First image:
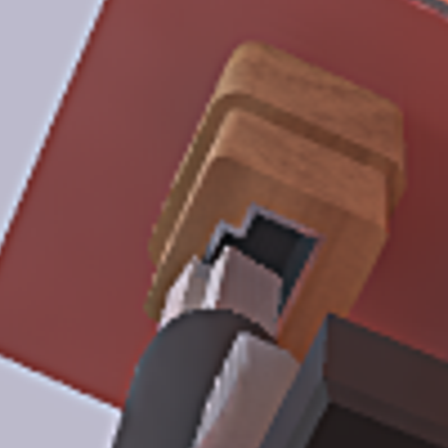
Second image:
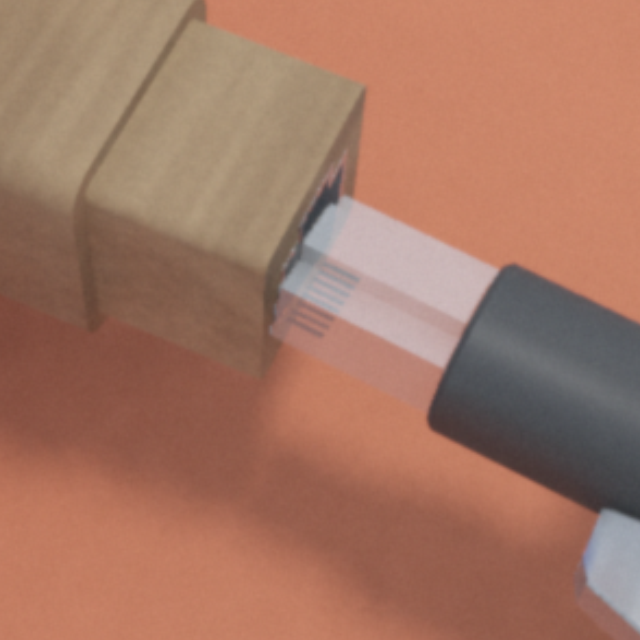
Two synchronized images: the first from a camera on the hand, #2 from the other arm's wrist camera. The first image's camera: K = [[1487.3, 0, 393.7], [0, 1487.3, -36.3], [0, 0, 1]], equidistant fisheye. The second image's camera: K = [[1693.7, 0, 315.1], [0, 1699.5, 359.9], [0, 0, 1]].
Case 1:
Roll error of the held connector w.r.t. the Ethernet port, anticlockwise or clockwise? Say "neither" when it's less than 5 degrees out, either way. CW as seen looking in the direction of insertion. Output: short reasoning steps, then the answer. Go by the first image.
Across its tip, its midline runs from [191, 278] to [262, 321]
Matched to the Ethernet port, that would run from [188, 283] to [265, 316]
So it's rolled about 9° clockwise
Answer: Clockwise
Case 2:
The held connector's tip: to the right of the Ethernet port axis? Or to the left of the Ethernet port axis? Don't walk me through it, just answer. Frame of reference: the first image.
Left
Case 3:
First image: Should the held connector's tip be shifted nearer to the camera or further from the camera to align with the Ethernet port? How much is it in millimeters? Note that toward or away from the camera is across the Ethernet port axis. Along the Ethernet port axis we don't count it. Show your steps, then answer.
The first image: tip at [226, 300], Ethernet port at [263, 273]
The second image: tip at [305, 263], Ethernet port at [312, 236]
Let g be the gap along the axis, d the offset away from the first image's camera, and s the offset to the right in the first image
s ≈ -3.1 mm
In the first image it looks 3.6 mm out along the axis: 0.41 g + 0.91 d + 0.02 s = 3.6
In the second image it looks 0.3 mm out along the axis: 0.98 g - 0.06 d + 0.17 s = 0.3
Solving: g = 1.1 mm, d = 3.5 mm
Answer: 3.5 mm nearer
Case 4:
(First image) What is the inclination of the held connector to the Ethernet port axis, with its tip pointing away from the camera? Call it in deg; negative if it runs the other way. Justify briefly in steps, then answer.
If it were straight, the held connector would be seen about 26° from end-on
It's seen about 29° from end-on
Its back end leans 29 - 26 = 3° further from the camera, so its tip points nearer to the camera
Answer: -3
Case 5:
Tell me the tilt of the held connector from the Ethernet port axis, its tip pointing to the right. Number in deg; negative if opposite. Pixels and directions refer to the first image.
-1
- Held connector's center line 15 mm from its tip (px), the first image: [210, 374]
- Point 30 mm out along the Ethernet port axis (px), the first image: [235, 410]
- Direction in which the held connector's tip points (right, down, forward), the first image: [0.00, -0.27, 0.96]
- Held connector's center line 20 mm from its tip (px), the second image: [520, 369]
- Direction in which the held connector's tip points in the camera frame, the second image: [-0.88, -0.44, 0.16]
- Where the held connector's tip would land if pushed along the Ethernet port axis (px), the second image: [293, 259]
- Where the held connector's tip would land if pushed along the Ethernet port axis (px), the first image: [227, 296]
